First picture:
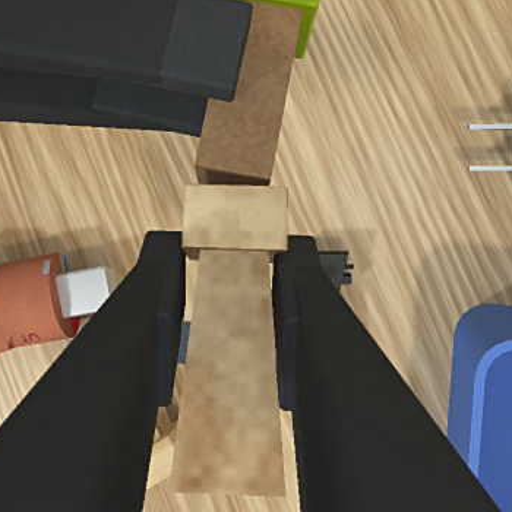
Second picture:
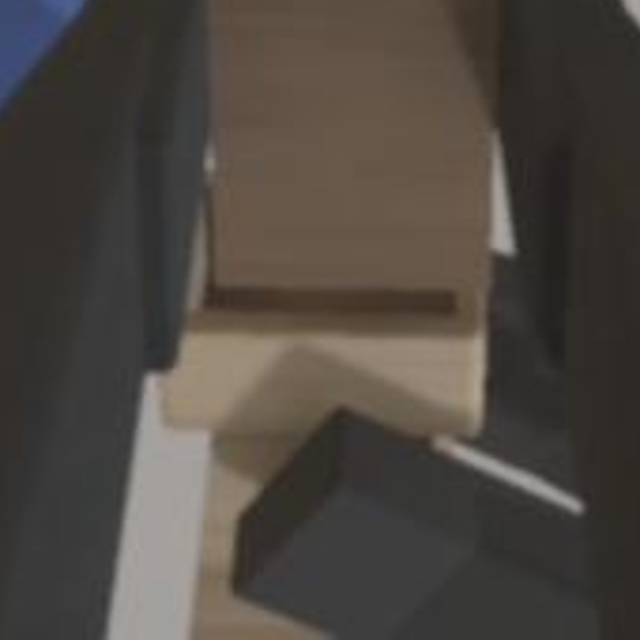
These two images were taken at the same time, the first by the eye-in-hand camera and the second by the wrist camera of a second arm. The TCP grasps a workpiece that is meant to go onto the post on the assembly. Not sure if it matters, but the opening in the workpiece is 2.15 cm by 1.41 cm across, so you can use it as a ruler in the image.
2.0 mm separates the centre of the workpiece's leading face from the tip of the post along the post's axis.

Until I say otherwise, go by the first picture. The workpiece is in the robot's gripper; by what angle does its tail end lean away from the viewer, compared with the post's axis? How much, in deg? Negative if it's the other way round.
0
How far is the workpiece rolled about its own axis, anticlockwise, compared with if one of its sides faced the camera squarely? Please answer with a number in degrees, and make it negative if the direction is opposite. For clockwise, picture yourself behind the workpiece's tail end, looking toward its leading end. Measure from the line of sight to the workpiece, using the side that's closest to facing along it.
0
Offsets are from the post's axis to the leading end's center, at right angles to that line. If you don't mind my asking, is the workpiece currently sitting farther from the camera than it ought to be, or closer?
farther
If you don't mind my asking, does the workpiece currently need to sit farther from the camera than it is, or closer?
closer
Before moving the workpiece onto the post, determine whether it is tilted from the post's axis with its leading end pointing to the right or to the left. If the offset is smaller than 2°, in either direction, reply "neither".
left
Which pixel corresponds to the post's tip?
(232, 184)
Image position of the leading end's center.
(235, 198)
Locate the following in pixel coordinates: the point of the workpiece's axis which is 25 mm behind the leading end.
(232, 329)
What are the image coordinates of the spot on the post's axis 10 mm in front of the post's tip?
(222, 235)
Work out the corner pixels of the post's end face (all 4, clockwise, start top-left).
(194, 164), (270, 179), (264, 200), (199, 188)
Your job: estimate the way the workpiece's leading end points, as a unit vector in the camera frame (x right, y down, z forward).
[0.03, -0.97, 0.24]
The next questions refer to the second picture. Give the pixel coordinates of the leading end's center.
(323, 246)
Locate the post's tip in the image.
(355, 234)
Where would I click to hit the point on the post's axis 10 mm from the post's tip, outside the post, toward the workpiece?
(355, 337)
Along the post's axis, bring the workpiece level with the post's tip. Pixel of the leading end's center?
(323, 225)
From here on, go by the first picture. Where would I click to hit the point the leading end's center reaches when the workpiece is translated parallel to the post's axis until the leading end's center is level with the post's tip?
(237, 188)
